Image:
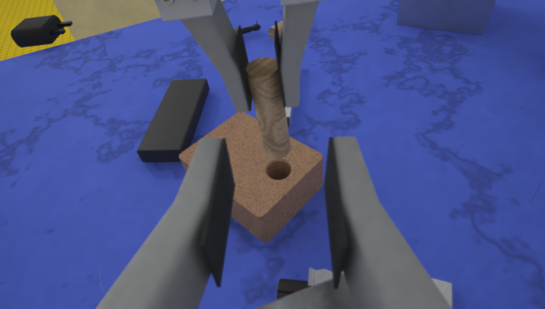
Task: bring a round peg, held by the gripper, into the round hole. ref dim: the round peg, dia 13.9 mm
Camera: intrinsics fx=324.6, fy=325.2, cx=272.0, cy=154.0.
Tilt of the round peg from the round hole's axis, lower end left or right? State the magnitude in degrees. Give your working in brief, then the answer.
Lower end at (277, 148)
30 mm back along its center line: (269, 103)
If it were straight, that would be at (271, 102)
The difference has a component of 2.4 px left
At about 2.18 px/mm, that's 2.4 / 2.18 = 1.1 mm
Its back end leans asin(1.1 / 30) = 2° that way, so its lower end points right
So: right, 2°
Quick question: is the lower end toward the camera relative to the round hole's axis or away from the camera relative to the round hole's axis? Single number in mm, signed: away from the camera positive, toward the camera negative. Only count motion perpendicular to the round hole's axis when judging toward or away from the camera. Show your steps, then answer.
Lower end at (277, 148), round hole at (278, 169)
Gap along the axis ≈ 18.1 mm
Pushed straight in, it lands at (280, 171)
Its miss has a component of 2.5 px toward the camera
Scale that way ≈ 1.33 px/mm
Offset = 2.5 / 1.33 = 1.9 mm
So: -1.9
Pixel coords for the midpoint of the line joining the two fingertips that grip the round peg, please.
(267, 96)
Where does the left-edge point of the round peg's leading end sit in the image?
(264, 150)
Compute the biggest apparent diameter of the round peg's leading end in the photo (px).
26 px
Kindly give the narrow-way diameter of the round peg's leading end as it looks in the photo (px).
19 px
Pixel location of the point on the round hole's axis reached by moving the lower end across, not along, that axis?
(275, 146)
